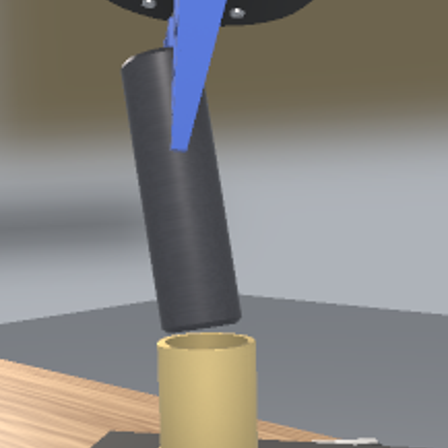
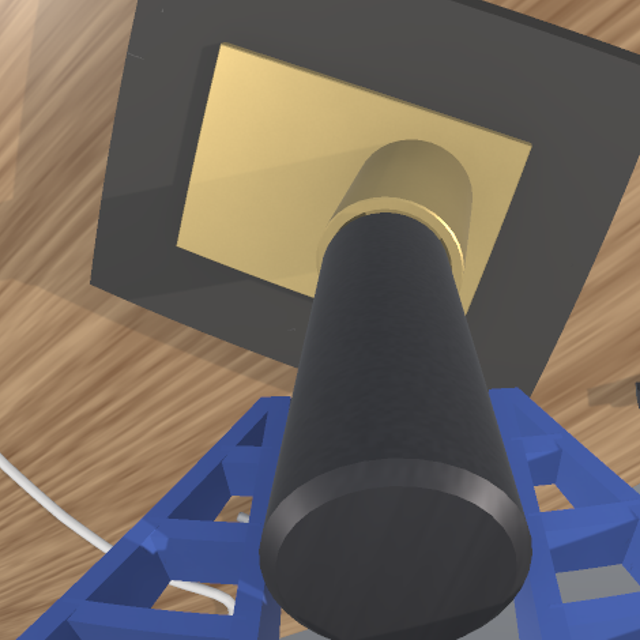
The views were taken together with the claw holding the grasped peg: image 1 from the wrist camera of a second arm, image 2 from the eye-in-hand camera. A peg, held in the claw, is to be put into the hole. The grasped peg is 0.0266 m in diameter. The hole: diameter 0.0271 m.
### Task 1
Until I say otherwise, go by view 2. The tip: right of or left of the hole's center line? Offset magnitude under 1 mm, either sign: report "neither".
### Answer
neither
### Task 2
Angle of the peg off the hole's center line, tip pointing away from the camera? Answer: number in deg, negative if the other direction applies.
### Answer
9
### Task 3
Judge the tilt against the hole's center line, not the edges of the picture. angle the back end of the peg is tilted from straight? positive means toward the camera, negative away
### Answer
+9°
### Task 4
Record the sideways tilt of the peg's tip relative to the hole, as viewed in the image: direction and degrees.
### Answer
Left, 7°
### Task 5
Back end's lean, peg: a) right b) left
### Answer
a
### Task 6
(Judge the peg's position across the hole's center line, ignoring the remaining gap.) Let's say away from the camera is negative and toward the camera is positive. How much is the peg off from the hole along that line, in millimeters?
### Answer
+1.0 mm
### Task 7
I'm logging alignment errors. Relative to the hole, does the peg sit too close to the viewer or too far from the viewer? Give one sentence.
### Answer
It sits too close to the viewer.
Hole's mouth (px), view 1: (206, 340)
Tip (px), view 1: (202, 328)
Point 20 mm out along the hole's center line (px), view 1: (204, 280)
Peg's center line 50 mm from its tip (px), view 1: (178, 178)
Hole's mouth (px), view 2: (388, 267)
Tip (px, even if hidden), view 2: (385, 271)
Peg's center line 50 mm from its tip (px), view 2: (389, 384)
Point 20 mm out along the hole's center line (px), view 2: (373, 312)
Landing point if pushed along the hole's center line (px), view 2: (388, 263)
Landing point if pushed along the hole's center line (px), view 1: (202, 341)
